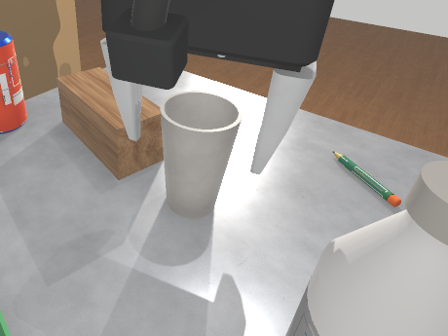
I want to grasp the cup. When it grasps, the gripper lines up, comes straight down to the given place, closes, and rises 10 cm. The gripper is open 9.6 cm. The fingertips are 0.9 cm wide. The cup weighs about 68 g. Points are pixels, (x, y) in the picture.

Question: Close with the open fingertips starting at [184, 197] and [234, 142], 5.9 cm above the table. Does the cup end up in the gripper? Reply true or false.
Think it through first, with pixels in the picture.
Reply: Way in: clear.
The fingers overlap it by 4.9 cm from their tips.
Width at the pads: 6.2 cm
Once gripped, the pads press on it about 20° from head-on.
Weight: about 68 g
Center of mass: [195, 159], 2.1 cm horizontally from the middle of where it's gripped
The pads can hold that.
Answer: true
